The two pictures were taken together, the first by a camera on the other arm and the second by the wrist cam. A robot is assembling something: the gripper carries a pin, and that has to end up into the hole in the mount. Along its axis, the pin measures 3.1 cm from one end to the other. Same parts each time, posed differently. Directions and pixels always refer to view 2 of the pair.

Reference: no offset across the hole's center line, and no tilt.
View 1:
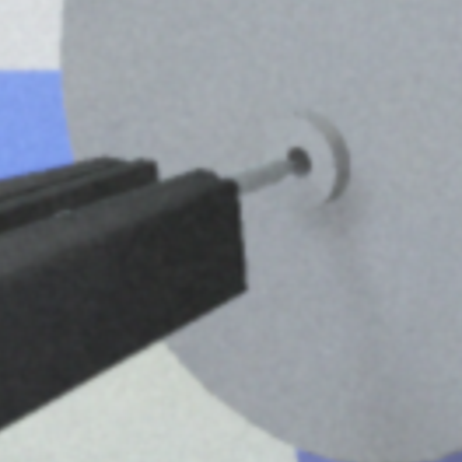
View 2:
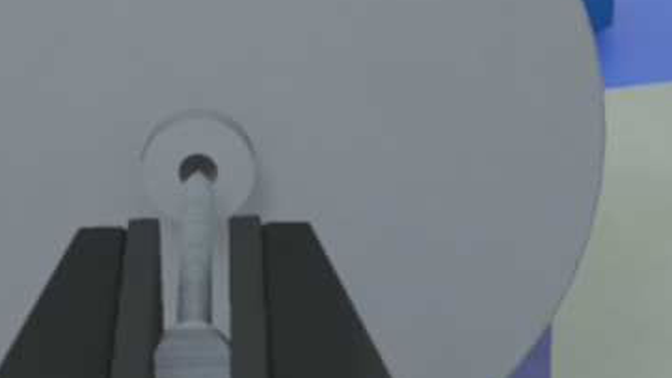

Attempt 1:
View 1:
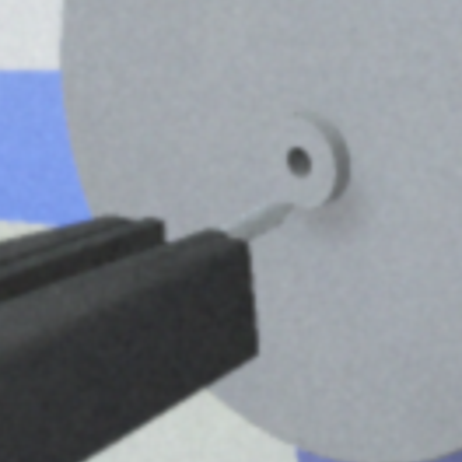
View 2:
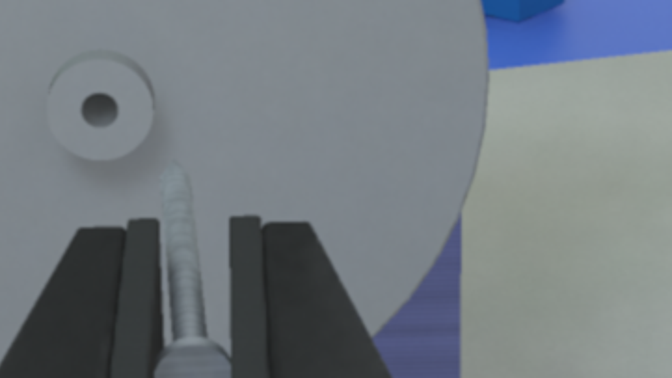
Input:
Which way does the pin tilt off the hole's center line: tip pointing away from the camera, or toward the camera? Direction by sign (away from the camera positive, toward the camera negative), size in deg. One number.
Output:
-3.2
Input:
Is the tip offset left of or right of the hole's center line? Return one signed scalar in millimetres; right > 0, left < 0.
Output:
6.2
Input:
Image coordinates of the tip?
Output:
(173, 161)
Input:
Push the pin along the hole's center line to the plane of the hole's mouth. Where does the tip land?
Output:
(176, 121)
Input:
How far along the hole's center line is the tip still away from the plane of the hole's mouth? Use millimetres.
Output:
8.7 mm

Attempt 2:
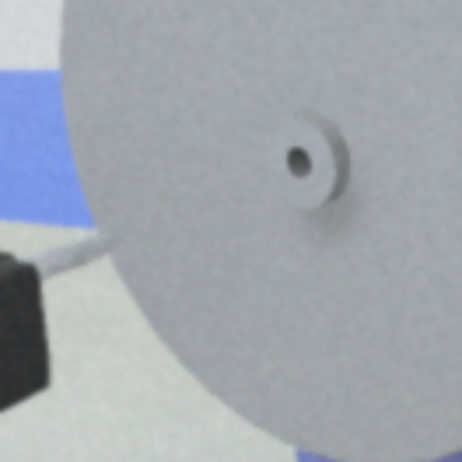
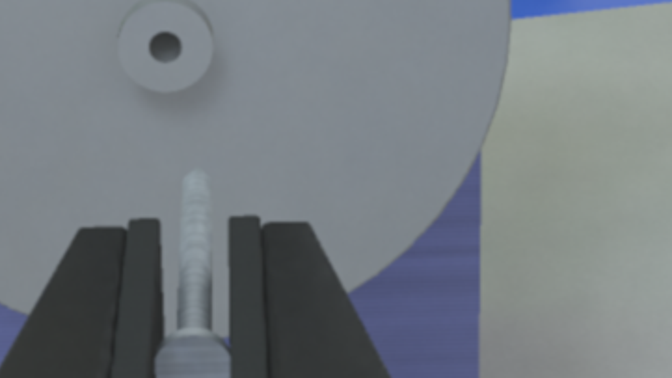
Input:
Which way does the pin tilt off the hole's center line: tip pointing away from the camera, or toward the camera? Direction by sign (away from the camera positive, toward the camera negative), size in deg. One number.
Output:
-0.3
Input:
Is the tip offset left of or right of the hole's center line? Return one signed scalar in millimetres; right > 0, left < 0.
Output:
3.2
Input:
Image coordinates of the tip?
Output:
(197, 167)
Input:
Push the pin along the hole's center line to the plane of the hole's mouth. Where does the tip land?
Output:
(200, 44)
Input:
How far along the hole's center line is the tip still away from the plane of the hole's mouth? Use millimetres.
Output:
28.5 mm

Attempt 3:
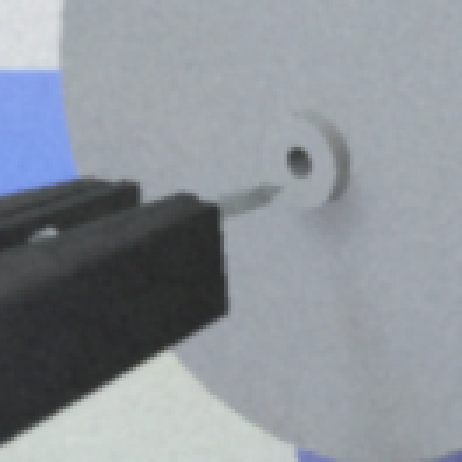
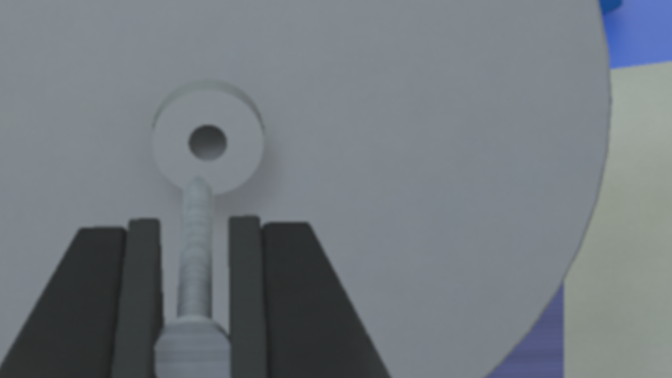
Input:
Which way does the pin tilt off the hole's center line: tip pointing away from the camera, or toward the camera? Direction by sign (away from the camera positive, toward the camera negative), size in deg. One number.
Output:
1.4
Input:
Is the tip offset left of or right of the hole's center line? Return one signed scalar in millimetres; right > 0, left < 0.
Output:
-0.7
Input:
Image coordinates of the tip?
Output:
(198, 177)
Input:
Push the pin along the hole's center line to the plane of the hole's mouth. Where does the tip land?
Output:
(198, 168)
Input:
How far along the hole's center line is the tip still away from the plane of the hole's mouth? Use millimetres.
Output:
1.8 mm

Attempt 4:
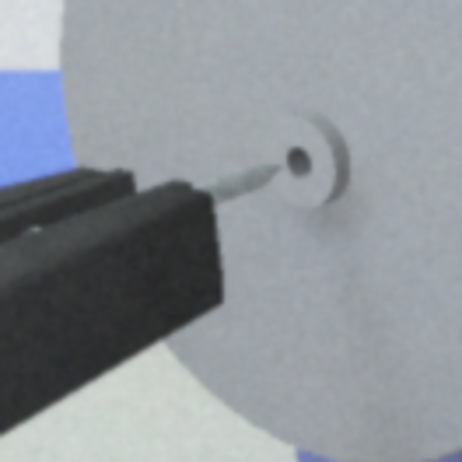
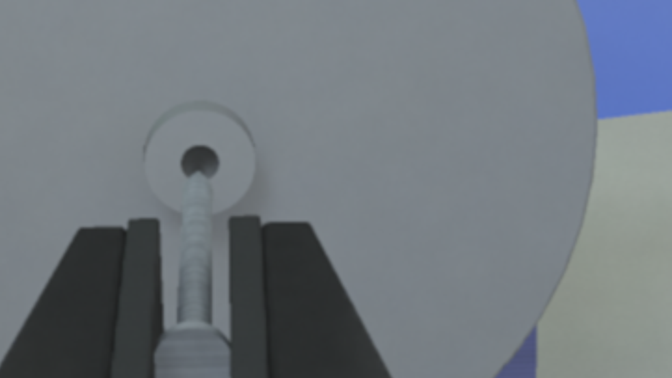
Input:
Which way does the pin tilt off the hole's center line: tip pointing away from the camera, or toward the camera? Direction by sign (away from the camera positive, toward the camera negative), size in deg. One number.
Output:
-2.0
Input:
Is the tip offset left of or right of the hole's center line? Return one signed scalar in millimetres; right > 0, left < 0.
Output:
-0.2
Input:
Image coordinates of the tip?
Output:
(198, 172)
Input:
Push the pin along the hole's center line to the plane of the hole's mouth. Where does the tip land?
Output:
(197, 162)
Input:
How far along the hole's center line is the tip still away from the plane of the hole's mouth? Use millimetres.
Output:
2.4 mm
